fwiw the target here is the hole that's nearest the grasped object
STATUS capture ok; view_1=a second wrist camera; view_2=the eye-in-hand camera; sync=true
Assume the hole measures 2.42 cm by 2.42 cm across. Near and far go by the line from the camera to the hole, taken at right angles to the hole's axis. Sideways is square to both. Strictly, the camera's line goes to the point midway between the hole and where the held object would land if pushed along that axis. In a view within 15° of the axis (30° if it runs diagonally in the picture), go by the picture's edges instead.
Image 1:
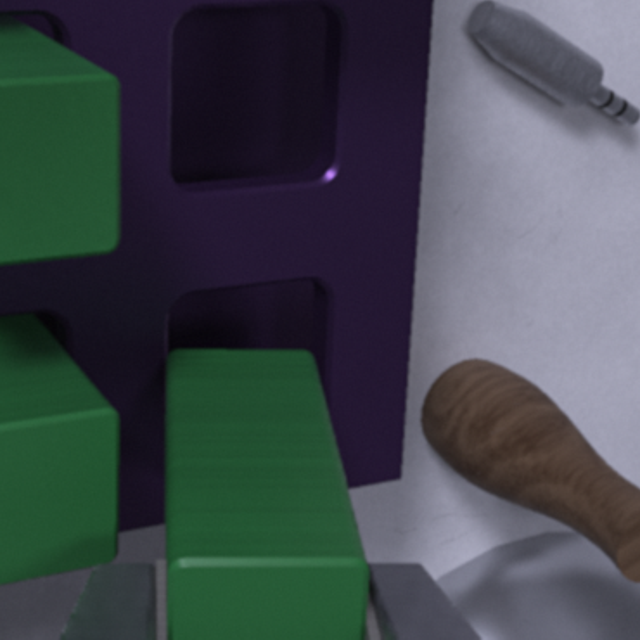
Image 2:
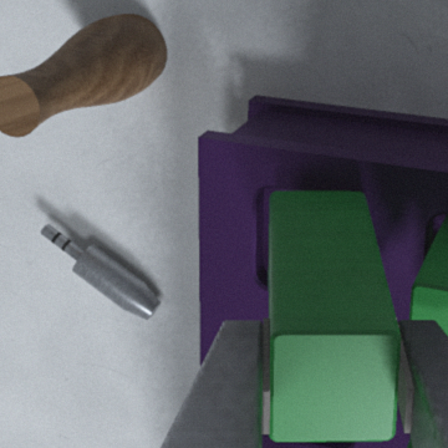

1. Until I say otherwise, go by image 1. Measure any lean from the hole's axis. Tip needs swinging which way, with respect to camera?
Toward the camera.
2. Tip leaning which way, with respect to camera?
Away from the camera.
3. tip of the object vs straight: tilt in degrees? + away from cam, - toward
+15°
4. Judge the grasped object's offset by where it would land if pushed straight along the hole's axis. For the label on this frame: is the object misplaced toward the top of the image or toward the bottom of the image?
Bottom
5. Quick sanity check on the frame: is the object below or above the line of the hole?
Below
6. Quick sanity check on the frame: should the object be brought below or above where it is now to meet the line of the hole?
Above
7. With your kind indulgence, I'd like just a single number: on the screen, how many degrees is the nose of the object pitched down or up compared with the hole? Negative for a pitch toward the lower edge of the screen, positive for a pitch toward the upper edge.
+15°
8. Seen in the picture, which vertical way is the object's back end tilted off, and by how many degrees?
Down, 15°
